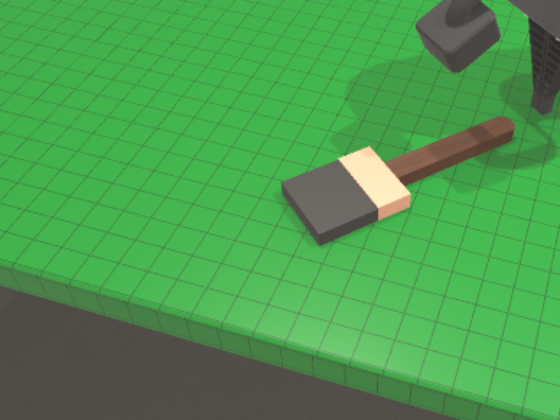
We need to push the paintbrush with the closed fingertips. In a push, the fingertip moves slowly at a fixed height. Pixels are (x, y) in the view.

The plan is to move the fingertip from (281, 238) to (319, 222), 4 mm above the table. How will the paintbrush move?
It slides along with almost no turn.
